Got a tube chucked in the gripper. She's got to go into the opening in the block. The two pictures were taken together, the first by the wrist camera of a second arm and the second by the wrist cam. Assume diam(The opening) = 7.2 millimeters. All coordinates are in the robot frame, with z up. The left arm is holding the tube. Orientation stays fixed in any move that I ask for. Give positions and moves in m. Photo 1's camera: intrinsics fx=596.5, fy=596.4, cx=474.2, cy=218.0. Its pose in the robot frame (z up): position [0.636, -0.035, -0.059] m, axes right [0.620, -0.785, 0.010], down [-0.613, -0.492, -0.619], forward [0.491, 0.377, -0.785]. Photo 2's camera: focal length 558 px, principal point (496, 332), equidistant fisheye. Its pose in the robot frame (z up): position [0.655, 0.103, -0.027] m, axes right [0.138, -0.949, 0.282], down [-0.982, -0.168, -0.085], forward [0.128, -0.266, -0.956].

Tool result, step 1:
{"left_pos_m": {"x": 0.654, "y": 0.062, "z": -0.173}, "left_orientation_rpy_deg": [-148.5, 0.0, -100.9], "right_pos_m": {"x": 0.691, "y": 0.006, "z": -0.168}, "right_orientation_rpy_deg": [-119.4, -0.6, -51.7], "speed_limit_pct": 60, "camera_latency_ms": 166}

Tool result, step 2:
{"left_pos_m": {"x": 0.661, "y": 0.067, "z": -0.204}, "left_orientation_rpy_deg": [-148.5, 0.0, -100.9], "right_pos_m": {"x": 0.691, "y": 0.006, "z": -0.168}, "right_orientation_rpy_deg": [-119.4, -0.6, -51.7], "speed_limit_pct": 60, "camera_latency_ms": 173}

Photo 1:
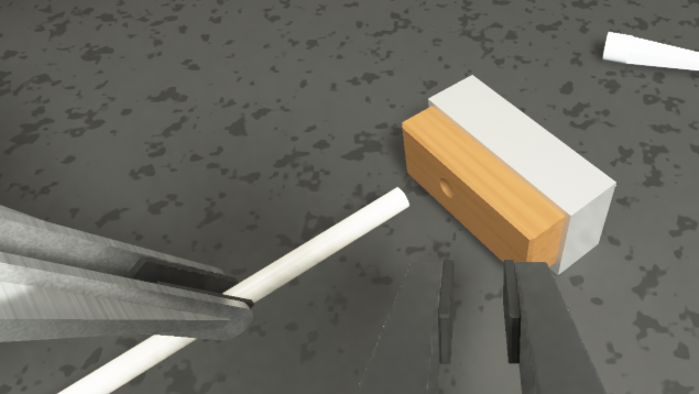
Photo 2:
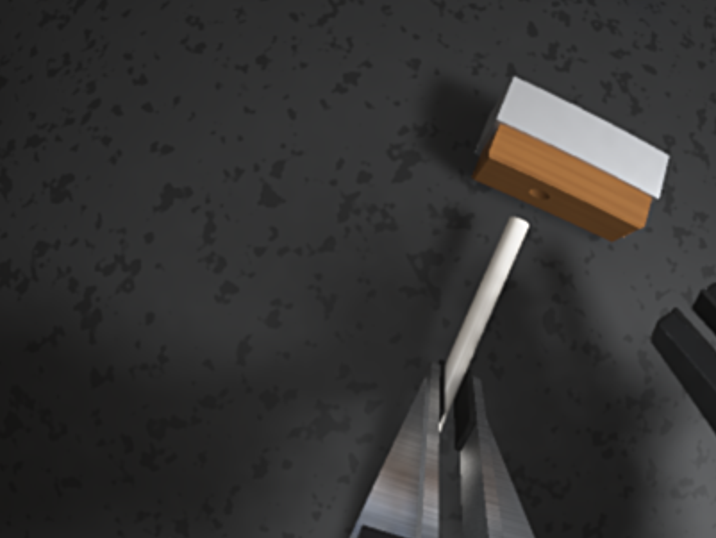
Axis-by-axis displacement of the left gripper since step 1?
{"x": 0.007, "y": 0.005, "z": -0.031}
